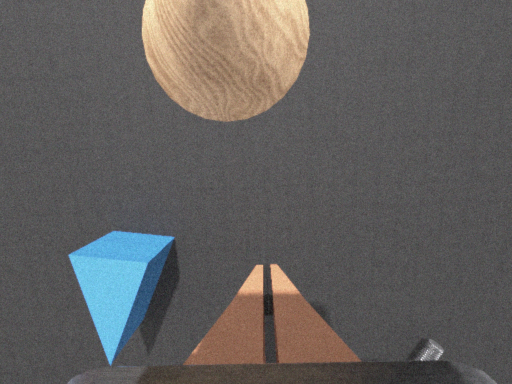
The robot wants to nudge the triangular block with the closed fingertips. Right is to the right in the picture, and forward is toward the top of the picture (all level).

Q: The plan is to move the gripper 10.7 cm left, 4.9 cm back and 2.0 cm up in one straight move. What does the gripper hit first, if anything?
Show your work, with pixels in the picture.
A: Path of the gripper's tip: (267, 273) to (49, 383)
Height above the table: 1.3 cm to 3.4 cm
After 7.2 cm, a finger hits the triangular block at (120, 336).
Answer: The triangular block

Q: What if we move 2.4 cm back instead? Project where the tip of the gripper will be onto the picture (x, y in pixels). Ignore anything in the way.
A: (266, 314)
